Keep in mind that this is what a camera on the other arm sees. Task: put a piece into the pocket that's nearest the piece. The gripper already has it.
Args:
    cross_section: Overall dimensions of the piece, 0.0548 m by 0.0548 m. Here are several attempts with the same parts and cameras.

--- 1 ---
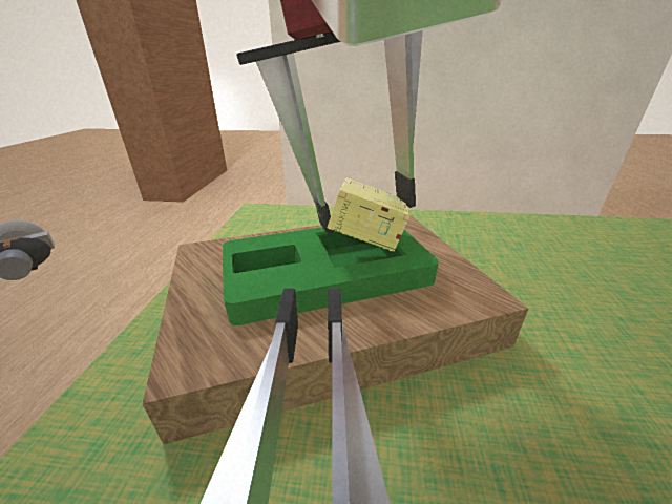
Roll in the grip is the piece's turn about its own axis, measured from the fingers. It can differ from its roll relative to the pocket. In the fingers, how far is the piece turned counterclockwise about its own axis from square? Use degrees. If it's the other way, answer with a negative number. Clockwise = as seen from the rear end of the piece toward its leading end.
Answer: -25

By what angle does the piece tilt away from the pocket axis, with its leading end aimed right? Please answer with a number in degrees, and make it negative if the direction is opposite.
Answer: -18

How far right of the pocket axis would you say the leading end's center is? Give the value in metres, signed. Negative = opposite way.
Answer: 0.0027
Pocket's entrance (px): [358, 243]
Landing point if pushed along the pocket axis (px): [361, 243]

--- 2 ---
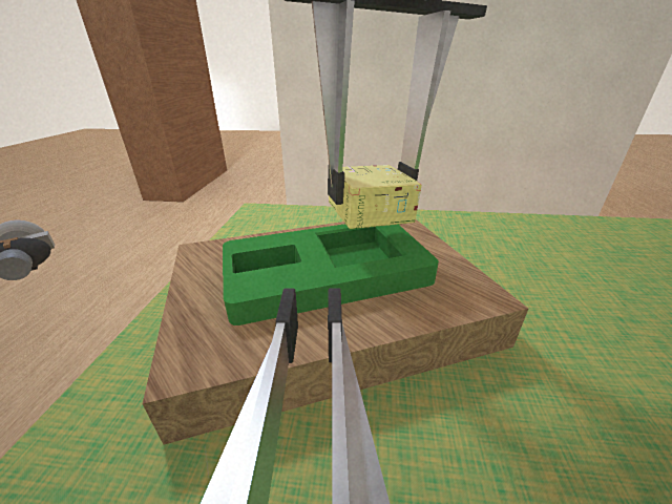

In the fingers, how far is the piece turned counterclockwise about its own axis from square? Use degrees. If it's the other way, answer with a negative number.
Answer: 0

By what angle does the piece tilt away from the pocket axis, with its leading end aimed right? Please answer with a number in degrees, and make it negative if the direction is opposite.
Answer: -3

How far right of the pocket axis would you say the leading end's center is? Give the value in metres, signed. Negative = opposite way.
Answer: 0.0083
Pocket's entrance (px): [358, 243]
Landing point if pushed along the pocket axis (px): [367, 241]

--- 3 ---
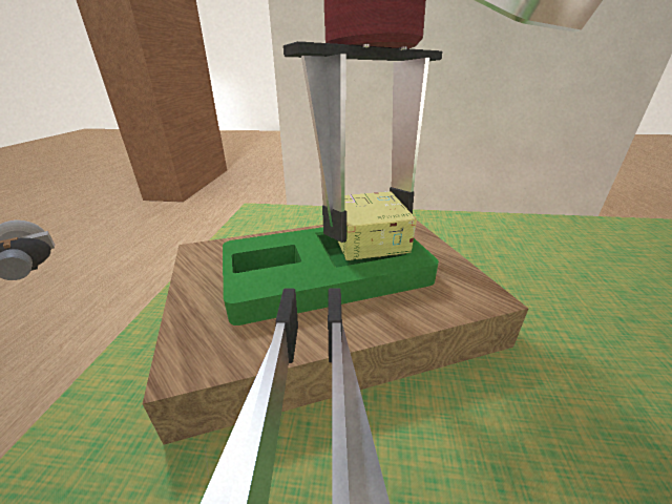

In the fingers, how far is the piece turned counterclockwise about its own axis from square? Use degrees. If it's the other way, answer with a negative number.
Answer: -25

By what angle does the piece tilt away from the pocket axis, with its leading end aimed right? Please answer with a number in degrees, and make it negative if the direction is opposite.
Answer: -1

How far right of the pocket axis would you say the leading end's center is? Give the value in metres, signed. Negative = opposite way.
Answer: 0.0092
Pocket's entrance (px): [358, 243]
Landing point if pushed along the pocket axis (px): [368, 241]

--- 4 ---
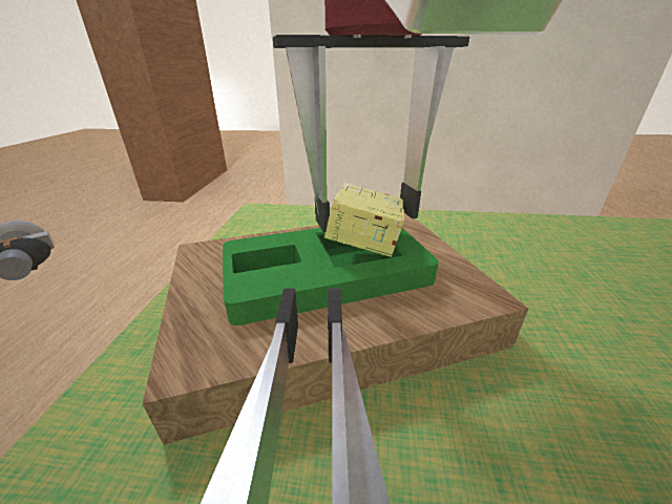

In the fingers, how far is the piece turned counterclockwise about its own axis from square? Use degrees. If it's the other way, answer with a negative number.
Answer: -28

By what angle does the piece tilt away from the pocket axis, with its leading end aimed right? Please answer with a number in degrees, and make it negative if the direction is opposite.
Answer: -13

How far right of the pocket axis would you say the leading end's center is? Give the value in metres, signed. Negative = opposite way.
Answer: 0.0022
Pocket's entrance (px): [358, 243]
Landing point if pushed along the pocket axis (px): [360, 241]

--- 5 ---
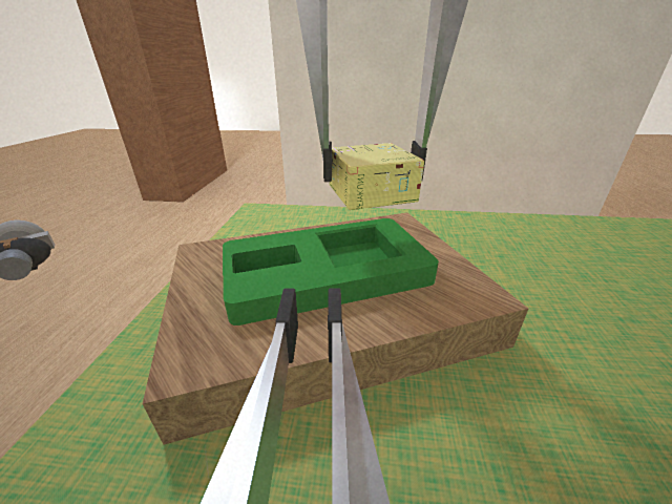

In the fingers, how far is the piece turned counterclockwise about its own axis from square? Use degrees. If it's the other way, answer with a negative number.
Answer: 16

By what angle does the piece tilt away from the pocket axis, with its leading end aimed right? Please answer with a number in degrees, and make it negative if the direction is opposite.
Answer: 0

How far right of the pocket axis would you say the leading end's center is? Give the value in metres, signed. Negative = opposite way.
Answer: 0.0088
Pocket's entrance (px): [358, 243]
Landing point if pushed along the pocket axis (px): [368, 242]
